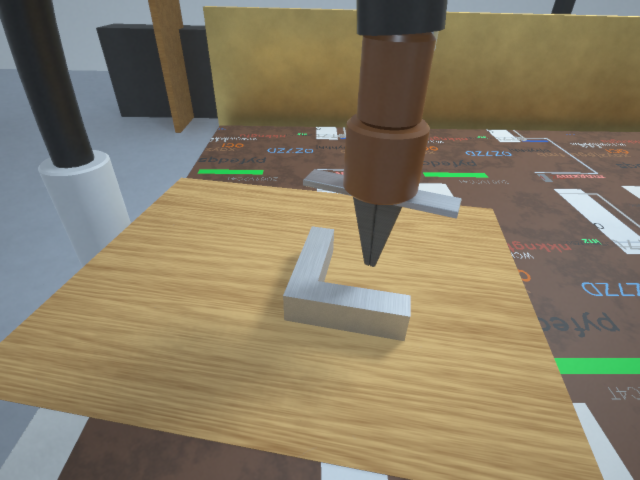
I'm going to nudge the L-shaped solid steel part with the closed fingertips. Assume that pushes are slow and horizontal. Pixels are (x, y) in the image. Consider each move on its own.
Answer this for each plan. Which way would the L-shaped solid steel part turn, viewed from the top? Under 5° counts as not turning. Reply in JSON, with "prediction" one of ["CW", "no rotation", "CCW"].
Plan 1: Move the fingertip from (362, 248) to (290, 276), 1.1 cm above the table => {"prediction": "CCW"}
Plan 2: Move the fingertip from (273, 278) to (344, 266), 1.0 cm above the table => {"prediction": "CW"}
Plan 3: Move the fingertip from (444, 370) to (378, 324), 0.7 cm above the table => {"prediction": "CCW"}
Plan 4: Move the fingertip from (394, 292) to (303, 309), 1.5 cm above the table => {"prediction": "CW"}
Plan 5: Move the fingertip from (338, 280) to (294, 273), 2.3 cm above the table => {"prediction": "no rotation"}
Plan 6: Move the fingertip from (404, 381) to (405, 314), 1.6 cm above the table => {"prediction": "CCW"}
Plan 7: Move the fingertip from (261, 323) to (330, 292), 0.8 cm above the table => {"prediction": "no rotation"}
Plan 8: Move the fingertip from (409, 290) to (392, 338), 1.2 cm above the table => {"prediction": "CW"}
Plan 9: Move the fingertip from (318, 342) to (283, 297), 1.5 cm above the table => {"prediction": "CW"}
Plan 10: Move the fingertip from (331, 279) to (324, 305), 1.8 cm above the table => {"prediction": "no rotation"}
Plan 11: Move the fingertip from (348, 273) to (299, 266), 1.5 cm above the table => {"prediction": "CCW"}
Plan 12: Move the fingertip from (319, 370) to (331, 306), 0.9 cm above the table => {"prediction": "no rotation"}
